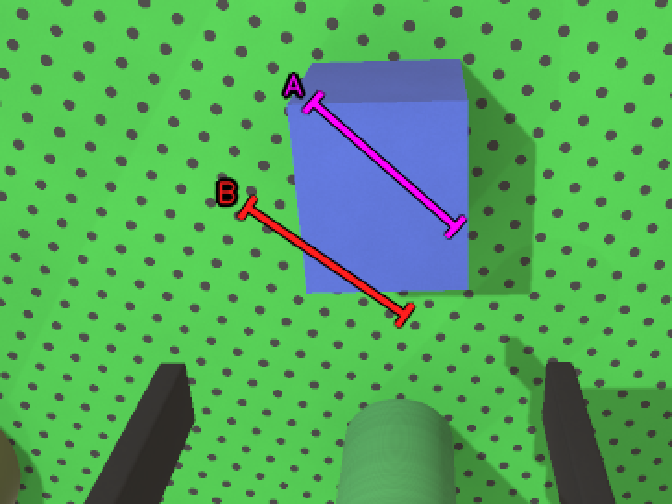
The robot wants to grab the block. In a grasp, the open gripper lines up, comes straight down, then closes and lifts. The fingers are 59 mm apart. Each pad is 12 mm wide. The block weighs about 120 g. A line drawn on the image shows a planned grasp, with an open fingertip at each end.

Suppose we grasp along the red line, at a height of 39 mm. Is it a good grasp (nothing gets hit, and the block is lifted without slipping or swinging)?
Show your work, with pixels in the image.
Open fingertips: (247, 207) and (404, 315)
Way in: clear.
The fingers overlap it by 8 mm from their tips.
They meet a corner or a slope.
That's too steep for friction to hold.
Answer: No.
